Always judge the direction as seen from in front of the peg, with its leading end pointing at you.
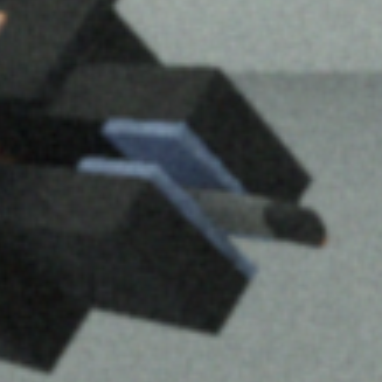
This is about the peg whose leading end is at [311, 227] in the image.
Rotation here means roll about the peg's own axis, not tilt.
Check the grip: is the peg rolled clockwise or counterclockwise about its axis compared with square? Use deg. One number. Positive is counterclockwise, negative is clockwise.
8
